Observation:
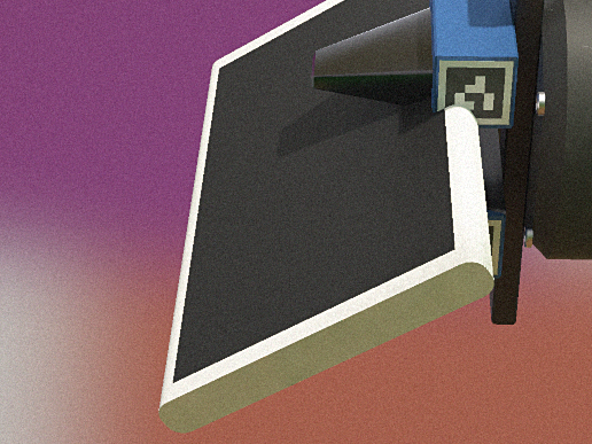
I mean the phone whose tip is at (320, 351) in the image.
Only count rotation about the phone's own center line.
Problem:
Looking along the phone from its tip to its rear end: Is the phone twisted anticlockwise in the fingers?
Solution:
Yes
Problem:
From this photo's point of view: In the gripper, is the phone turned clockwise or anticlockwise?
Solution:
Anticlockwise
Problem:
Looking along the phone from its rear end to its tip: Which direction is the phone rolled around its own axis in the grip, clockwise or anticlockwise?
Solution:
Clockwise
